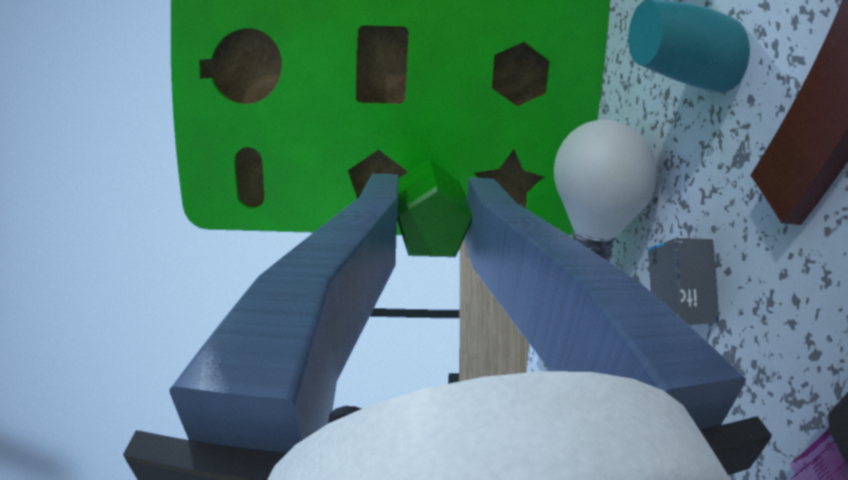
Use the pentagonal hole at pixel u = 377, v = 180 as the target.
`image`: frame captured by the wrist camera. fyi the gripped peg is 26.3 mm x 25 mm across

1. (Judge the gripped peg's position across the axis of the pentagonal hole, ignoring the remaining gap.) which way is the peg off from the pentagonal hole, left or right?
right
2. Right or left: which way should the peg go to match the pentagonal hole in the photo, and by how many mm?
Left, 21.4 mm
